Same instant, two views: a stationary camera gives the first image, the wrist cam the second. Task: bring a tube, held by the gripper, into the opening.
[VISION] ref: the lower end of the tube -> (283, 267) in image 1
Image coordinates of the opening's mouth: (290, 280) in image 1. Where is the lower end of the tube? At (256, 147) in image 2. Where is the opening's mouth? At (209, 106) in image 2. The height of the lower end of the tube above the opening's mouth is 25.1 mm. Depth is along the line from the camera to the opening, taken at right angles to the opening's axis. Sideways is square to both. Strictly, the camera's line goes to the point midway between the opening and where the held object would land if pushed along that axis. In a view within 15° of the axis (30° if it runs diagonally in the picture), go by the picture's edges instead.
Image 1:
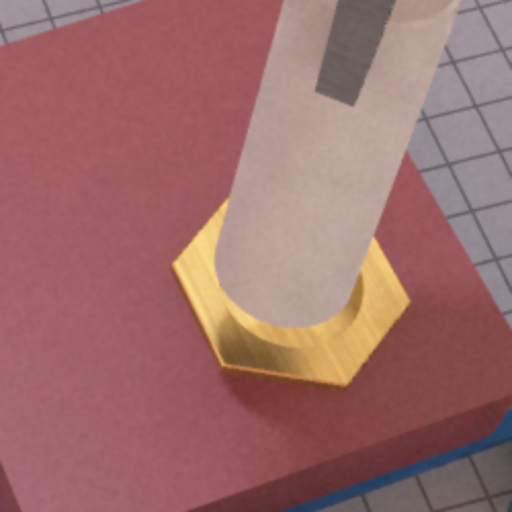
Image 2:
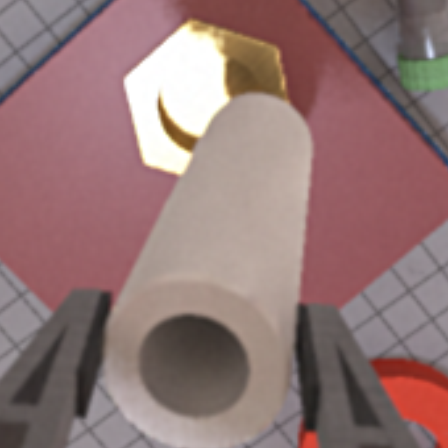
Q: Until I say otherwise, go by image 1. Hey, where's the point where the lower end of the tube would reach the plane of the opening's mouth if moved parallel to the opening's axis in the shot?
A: (262, 326)
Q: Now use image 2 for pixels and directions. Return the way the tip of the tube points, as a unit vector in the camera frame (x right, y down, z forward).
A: [0.12, -0.16, 0.98]
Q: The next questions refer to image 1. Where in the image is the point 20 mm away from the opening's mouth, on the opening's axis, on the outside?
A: (308, 232)
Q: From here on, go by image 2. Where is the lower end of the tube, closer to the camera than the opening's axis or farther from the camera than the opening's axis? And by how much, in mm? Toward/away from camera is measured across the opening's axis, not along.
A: 2.1 mm farther
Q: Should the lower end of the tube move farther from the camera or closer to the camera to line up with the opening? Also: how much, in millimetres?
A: 2.1 mm closer
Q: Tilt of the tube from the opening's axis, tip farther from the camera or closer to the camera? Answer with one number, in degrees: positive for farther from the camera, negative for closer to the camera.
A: -1
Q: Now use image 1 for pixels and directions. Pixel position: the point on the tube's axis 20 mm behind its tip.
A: (304, 203)
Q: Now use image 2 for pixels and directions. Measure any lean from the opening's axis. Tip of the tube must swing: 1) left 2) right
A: 1
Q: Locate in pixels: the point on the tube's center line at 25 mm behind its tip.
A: (244, 190)
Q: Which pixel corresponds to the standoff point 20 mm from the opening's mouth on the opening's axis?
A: (207, 130)
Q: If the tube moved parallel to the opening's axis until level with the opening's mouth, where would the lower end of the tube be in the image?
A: (254, 114)
